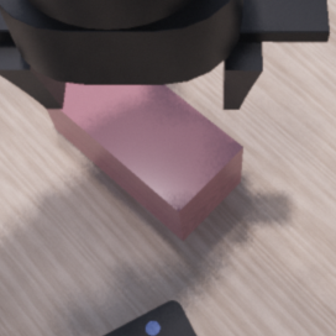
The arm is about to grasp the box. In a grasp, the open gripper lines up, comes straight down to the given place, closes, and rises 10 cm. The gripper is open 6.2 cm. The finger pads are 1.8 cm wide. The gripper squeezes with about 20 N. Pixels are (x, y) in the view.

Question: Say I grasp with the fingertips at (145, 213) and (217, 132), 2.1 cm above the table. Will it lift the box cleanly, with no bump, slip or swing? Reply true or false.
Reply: true
